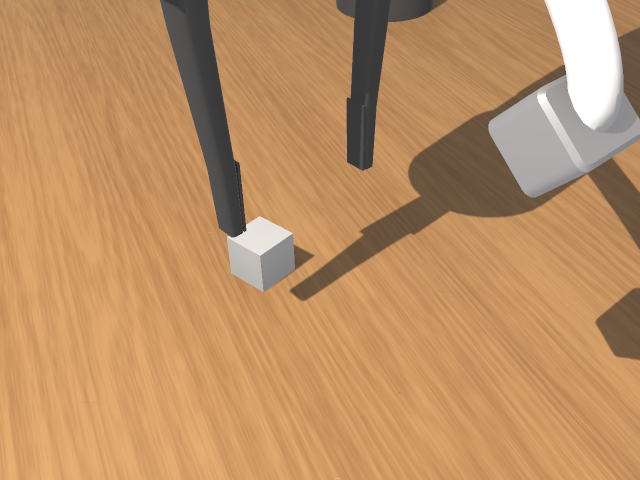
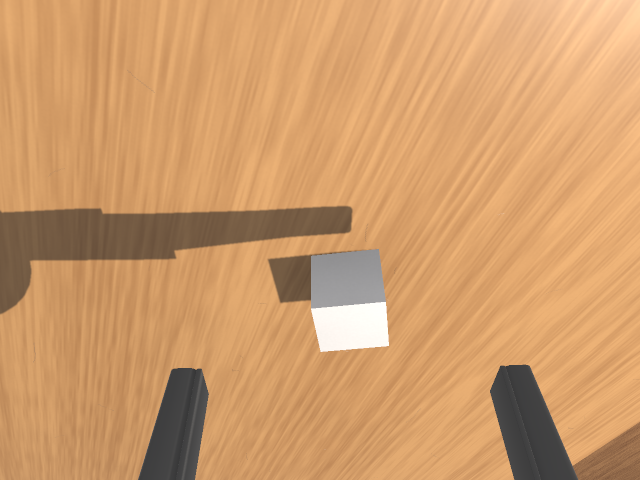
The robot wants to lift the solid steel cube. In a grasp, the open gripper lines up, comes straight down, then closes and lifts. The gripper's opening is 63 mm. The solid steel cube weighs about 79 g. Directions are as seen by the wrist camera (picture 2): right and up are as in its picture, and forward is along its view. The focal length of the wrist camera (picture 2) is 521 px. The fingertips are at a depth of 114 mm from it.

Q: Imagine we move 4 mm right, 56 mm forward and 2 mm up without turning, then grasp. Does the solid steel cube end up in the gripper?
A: Yes
